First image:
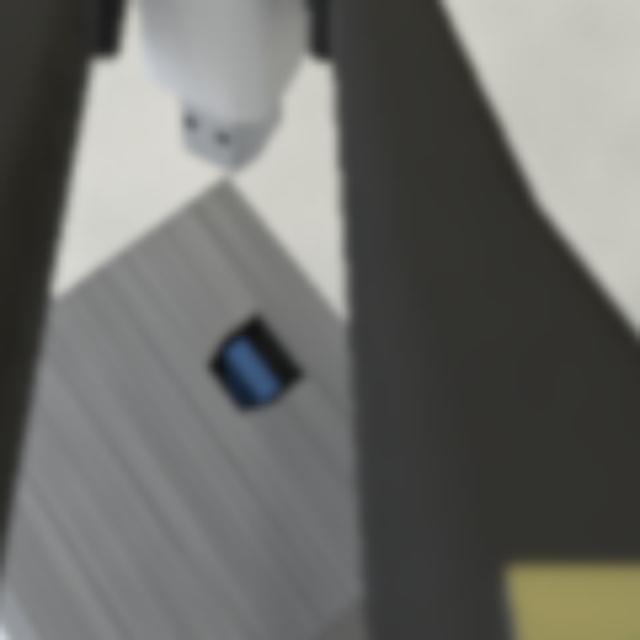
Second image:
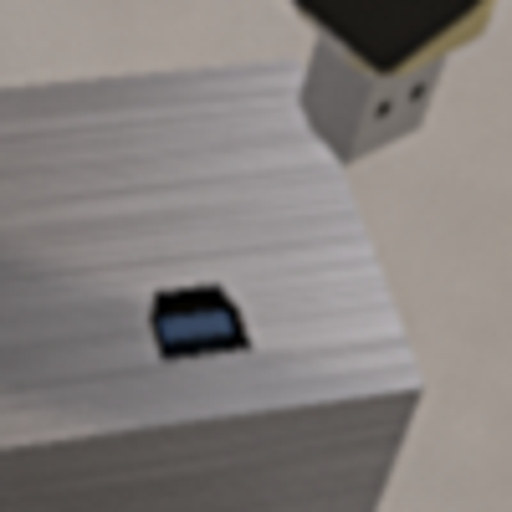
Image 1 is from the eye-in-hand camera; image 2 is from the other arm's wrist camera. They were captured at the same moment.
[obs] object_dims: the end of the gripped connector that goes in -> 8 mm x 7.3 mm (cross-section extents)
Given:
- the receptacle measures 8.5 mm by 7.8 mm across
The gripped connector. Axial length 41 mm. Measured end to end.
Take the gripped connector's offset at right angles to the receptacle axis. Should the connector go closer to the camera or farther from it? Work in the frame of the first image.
Closer
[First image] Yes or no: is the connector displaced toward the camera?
No
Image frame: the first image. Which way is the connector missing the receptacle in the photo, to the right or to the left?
It's missing it to the left.
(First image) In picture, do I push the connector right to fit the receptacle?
Yes
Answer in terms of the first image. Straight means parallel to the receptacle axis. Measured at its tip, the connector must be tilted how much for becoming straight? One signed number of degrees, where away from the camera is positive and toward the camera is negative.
+2°
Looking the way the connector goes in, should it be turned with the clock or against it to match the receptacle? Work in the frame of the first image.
With it
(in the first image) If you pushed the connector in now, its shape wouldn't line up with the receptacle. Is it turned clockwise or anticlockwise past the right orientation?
It's turned anticlockwise past it.
